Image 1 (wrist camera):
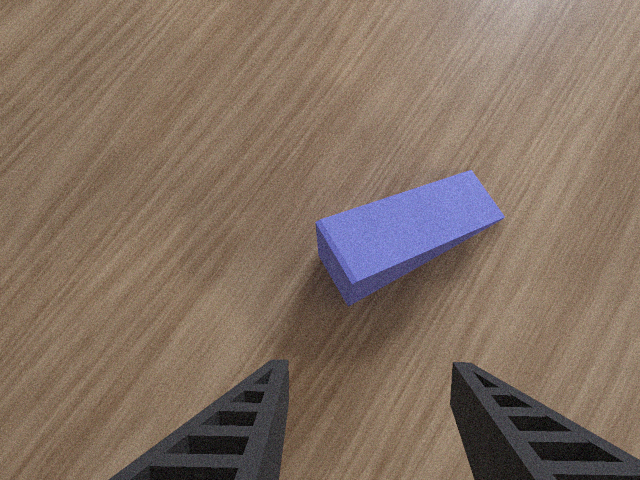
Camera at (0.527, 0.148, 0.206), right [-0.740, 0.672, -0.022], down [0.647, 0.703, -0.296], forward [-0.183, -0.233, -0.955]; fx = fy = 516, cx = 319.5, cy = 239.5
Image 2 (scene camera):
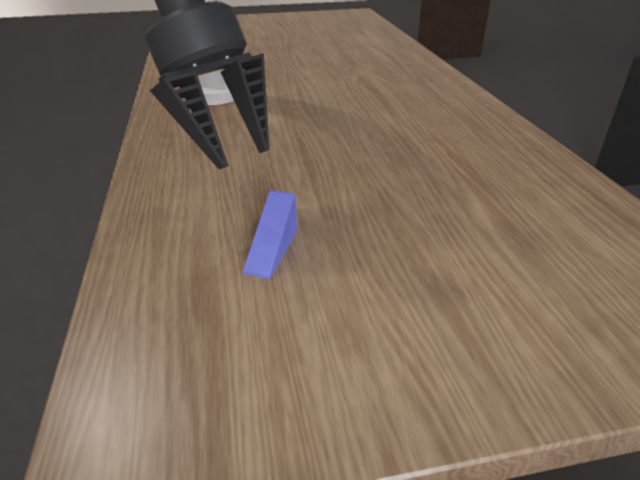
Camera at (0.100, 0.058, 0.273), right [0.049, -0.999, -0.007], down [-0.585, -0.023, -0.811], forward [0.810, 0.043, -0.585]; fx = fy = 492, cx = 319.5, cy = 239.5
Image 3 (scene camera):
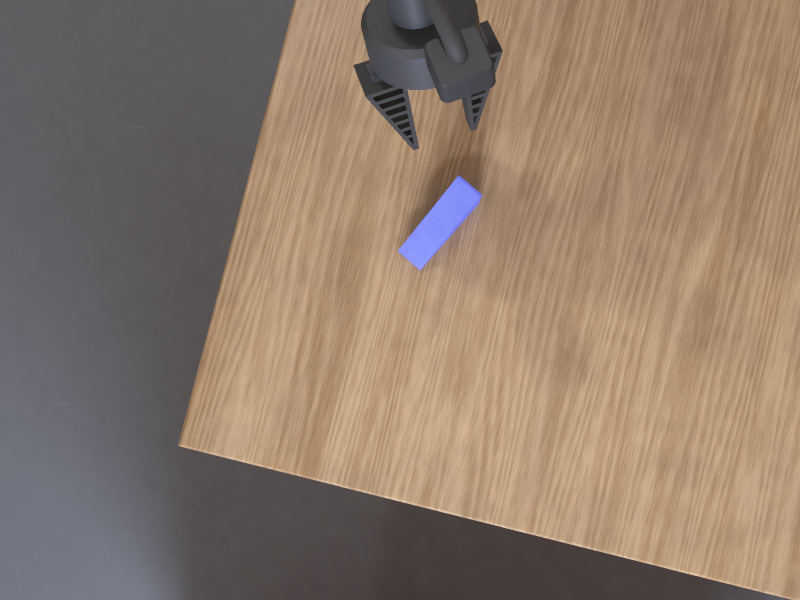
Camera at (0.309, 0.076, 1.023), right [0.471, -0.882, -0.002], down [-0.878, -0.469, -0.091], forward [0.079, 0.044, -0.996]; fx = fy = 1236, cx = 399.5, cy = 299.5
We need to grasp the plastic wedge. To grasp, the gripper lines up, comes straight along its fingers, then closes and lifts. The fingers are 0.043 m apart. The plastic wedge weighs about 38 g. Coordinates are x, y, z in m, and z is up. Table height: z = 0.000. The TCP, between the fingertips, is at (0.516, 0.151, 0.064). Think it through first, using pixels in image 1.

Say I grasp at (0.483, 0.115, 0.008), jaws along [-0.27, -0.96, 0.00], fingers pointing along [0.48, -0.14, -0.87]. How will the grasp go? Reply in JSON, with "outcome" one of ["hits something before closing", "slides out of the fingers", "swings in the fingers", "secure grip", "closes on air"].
Open fingertips: (332, 212) and (383, 306)
Their height above the table: 0.008 m
Way in: clear.
The fingers overlap it by 0.025 m from their tips.
Width at the pads: 0.025 m
Once gripped, the pads press on it head-on.
Weight: about 38 g
Center of mass: (392, 239)
The pads can hold that.
Answer: {"outcome": "secure grip"}
